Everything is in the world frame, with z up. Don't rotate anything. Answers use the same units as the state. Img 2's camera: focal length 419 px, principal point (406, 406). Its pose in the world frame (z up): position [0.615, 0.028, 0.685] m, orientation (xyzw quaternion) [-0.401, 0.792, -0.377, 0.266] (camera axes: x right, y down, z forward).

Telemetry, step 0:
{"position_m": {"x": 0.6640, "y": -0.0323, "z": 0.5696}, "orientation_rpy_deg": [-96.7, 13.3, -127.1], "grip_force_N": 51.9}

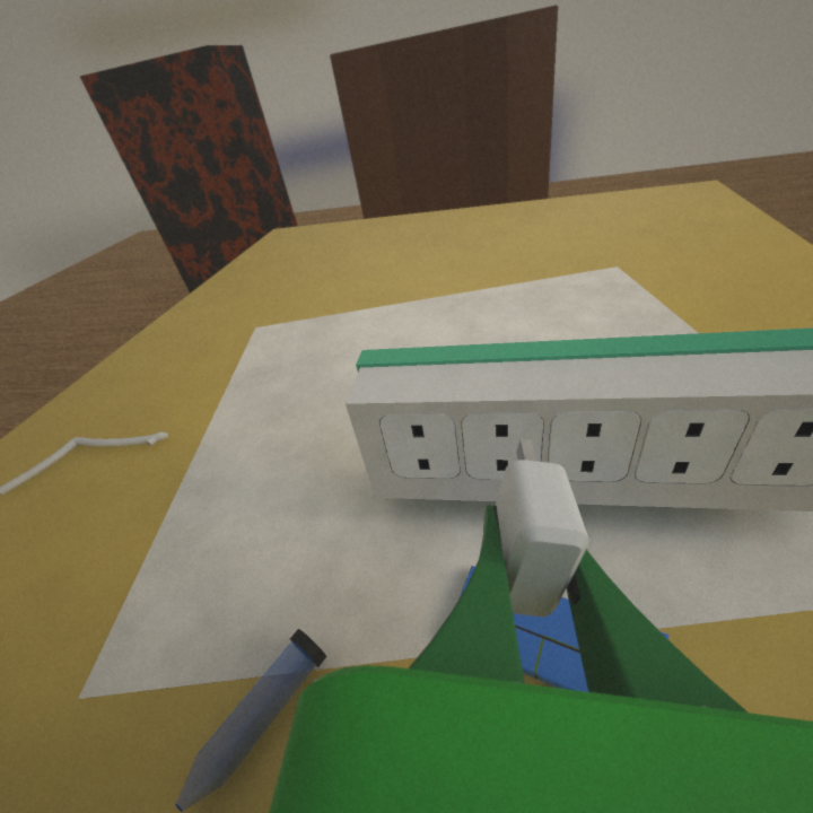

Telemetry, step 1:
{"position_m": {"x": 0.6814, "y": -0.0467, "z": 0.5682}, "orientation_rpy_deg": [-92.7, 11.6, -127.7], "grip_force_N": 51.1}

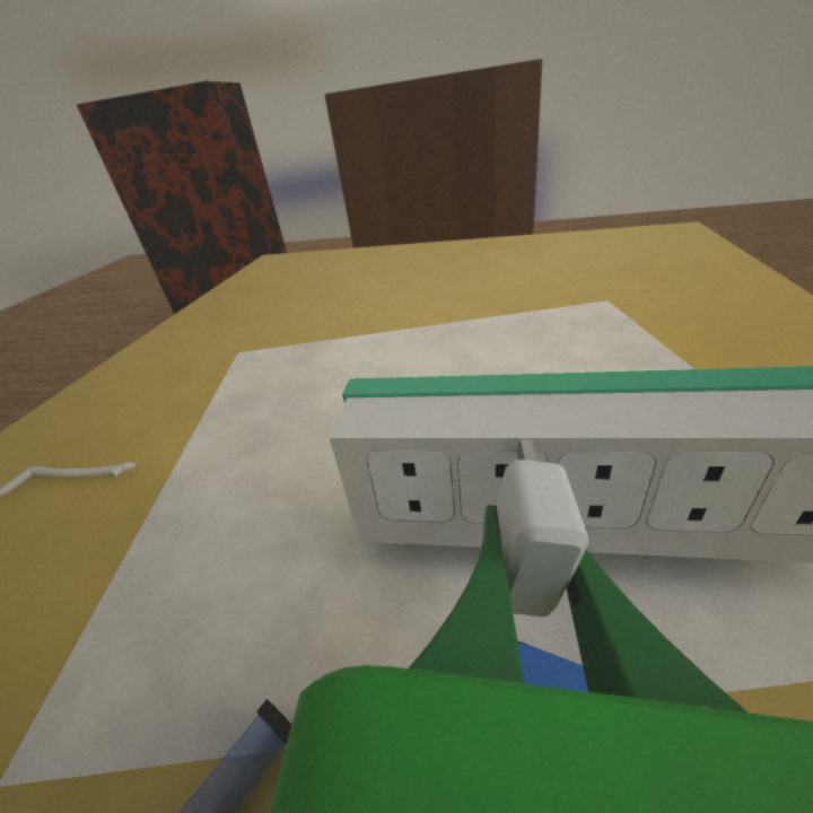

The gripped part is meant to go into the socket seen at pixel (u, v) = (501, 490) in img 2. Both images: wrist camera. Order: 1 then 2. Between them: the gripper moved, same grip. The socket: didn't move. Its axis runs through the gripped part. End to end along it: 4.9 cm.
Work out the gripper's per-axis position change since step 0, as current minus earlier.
{"x": 0.0174, "y": -0.0144, "z": -0.0014}

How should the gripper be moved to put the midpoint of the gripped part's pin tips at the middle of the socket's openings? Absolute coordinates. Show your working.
Now at {"x": 0.6814, "y": -0.0467, "z": 0.5682}
Move by {"x": 0.0042, "y": 0.0033, "z": -0.0138}
x: 0.6814 + 0.0042 = 0.6856
y: -0.0467 + 0.0033 = -0.0434
z: 0.5682 - 0.0138 = 0.5544
Answer: {"x": 0.6856, "y": -0.0434, "z": 0.5544}
